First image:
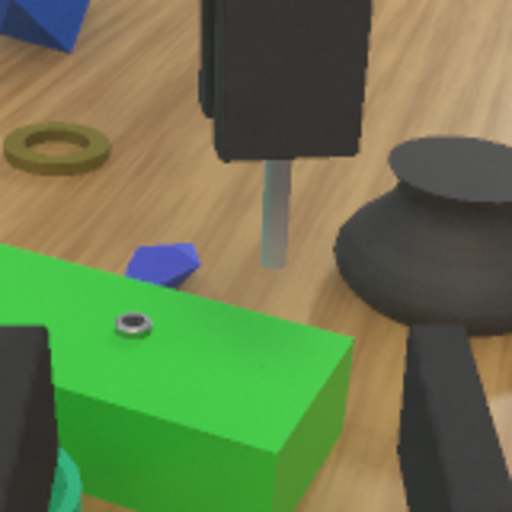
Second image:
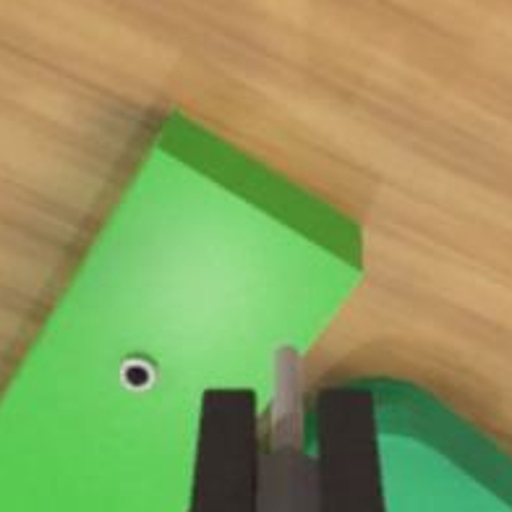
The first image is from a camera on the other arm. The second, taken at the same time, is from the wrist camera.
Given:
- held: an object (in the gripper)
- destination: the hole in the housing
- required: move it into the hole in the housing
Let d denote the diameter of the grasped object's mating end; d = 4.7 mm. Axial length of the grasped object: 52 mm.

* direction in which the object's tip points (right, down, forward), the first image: [-0.02, 0.84, 0.55]
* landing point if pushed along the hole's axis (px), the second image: (294, 281)
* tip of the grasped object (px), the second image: (287, 356)
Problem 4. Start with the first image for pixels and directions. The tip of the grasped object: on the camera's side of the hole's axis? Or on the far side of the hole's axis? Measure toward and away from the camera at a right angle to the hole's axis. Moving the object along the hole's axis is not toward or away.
camera's side
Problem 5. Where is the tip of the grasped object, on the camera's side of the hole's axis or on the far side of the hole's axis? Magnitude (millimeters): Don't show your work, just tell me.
27.6 mm to the camera's side
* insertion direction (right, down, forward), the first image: [-0.06, 0.86, 0.50]
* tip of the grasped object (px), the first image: (273, 262)
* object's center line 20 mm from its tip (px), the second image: (287, 423)
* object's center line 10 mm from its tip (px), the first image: (275, 213)
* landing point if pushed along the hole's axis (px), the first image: (261, 402)
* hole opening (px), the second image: (136, 376)
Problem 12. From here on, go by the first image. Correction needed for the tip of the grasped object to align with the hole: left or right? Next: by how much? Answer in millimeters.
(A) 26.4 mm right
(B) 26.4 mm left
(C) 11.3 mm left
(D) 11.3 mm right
B
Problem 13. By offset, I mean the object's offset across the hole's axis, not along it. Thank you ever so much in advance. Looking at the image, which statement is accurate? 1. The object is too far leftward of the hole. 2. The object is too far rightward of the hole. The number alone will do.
2
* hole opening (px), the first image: (133, 320)
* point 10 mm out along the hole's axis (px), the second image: (128, 401)
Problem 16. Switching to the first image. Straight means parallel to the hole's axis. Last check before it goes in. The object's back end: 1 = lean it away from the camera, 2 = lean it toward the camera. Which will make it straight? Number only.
1
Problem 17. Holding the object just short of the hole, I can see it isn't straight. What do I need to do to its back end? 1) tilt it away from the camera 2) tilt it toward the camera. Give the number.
1
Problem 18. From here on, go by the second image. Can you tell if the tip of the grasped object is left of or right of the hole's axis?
right
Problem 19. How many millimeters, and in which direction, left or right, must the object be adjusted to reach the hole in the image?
26.1 mm, left
